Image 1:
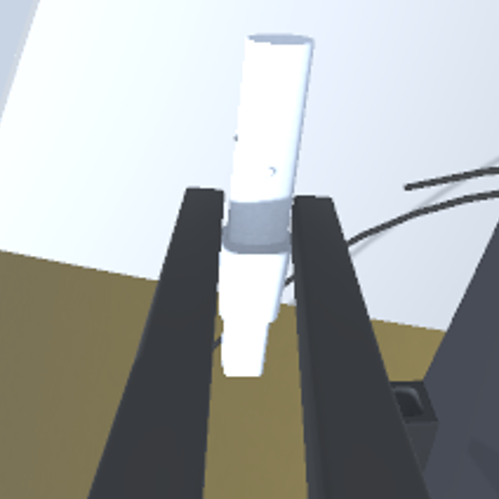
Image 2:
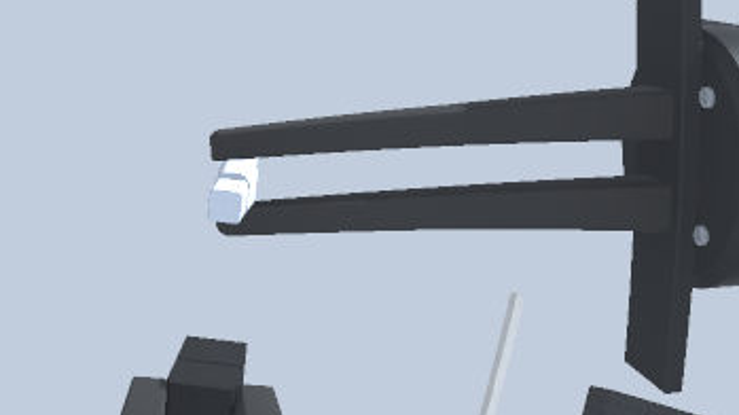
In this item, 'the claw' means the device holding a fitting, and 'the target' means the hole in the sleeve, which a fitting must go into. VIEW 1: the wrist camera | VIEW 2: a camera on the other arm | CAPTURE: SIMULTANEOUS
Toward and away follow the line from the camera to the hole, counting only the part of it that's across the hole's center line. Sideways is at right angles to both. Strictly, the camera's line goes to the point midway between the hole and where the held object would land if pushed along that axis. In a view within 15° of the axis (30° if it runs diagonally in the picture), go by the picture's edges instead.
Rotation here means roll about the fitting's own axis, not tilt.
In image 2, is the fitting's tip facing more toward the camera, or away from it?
toward
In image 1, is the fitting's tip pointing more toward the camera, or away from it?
away
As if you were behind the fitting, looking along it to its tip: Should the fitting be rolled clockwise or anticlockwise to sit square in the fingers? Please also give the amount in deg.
clockwise, 10°
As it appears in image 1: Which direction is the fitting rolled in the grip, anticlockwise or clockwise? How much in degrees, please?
anticlockwise, 10°
